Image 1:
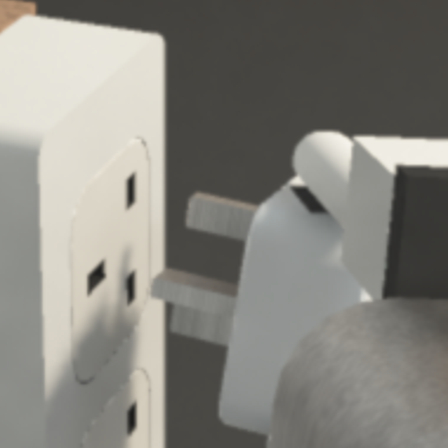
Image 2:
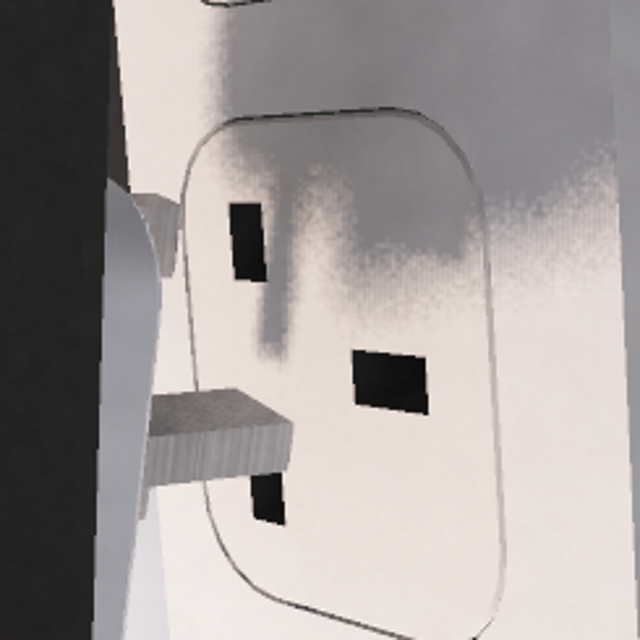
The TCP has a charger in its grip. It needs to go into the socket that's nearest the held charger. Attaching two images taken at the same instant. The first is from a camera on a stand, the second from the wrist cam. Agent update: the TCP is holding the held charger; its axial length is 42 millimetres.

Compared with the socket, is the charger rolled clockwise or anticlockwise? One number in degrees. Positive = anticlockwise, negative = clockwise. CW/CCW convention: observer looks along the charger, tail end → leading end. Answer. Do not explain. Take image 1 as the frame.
-14
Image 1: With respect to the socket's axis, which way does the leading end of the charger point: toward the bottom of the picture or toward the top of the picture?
up
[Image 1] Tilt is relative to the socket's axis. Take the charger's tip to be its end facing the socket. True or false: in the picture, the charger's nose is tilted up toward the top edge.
True
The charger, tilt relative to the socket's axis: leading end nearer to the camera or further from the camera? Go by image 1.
nearer
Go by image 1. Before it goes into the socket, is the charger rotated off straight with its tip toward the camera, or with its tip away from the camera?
It's rotated with its tip toward the camera.
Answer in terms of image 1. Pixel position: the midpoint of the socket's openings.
(111, 260)
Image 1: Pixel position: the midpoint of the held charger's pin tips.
(167, 272)
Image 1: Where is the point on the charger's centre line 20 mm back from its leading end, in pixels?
(266, 296)
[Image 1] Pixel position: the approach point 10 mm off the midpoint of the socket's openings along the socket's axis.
(158, 269)
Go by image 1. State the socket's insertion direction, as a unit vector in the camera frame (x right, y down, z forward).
[-0.89, -0.16, 0.43]
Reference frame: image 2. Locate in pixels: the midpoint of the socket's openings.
(327, 373)
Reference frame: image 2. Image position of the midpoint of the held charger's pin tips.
(214, 396)
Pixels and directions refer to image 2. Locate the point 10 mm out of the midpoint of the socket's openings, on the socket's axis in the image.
(233, 393)
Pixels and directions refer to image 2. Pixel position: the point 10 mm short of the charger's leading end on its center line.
(107, 406)
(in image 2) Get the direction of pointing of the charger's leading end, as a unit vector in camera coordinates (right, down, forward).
[0.91, -0.08, 0.41]
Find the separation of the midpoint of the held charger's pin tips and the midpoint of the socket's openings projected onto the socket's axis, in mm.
12
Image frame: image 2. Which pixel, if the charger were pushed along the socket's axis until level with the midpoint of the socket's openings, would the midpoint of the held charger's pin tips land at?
(328, 372)
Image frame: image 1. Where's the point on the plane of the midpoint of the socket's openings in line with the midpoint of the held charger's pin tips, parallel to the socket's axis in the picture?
(111, 261)
